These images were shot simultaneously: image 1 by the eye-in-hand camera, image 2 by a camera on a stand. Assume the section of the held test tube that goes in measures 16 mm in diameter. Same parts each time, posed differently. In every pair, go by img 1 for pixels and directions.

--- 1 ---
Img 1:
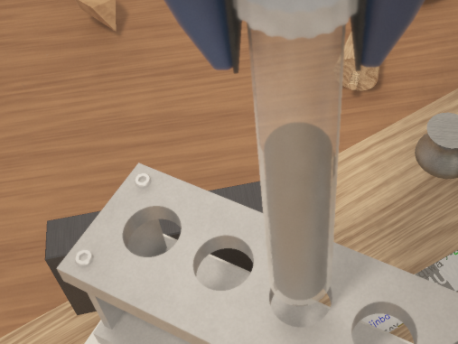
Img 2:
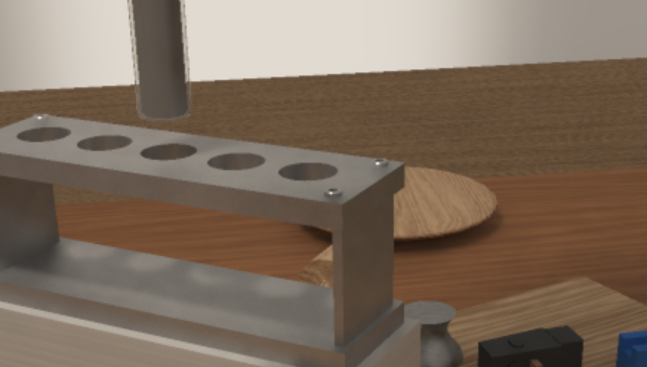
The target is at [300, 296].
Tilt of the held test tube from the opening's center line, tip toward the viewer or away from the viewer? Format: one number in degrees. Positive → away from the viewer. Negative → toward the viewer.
0
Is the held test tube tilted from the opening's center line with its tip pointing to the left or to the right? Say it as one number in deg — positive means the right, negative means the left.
0
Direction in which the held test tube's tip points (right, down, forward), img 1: [0.01, 0.70, 0.72]

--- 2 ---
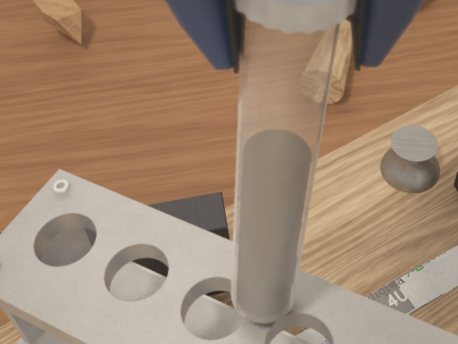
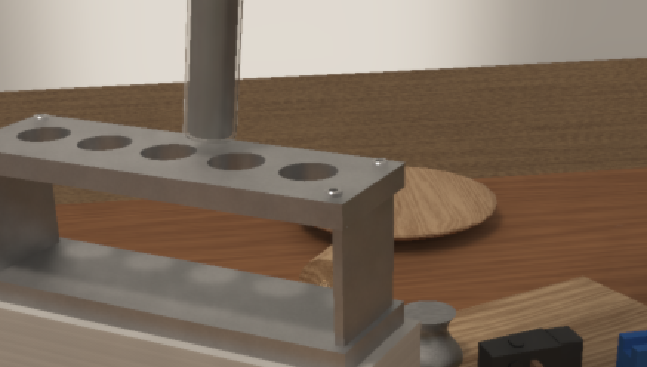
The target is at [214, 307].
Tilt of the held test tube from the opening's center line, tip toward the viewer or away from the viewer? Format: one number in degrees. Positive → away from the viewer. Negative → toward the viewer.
0
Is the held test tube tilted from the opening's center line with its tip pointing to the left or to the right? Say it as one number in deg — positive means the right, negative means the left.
-6
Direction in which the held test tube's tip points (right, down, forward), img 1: [-0.09, 0.73, 0.67]
